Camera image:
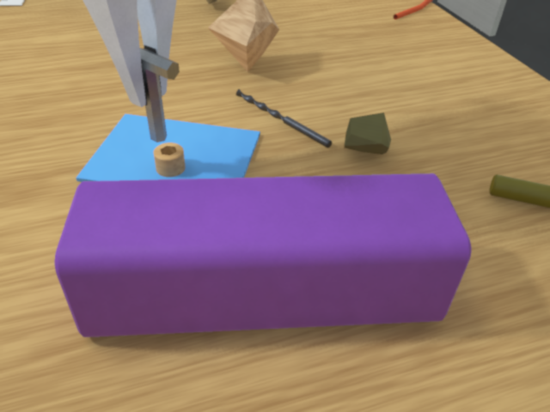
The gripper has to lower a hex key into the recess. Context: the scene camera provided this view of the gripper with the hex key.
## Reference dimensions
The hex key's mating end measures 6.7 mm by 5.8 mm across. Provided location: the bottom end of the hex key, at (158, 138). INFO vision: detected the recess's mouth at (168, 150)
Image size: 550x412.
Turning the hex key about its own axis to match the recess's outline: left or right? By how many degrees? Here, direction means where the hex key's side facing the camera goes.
24 deg right
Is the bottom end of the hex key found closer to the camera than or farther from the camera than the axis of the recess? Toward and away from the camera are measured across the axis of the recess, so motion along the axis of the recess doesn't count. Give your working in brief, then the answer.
Tip at (158, 138), recess at (168, 150)
Gap along the axis ≈ 5.7 mm
Pushed straight in, it lands at (160, 149)
Its miss has a component of 1.5 px farther from the camera
Scale that way ≈ 1.42 px/mm
Offset = 1.5 / 1.42 = 1.1 mm
Final answer: farther
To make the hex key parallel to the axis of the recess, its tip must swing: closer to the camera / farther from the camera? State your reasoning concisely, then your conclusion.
If it were straight, the hex key would be seen about 56° from end-on
It's seen about 52° from end-on
Its top leans 56 - 52 = 4° closer to the camera, so its tip points farther from the camera
Final answer: closer
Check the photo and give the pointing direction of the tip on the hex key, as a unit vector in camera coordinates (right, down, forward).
[-0.04, 0.70, 0.72]
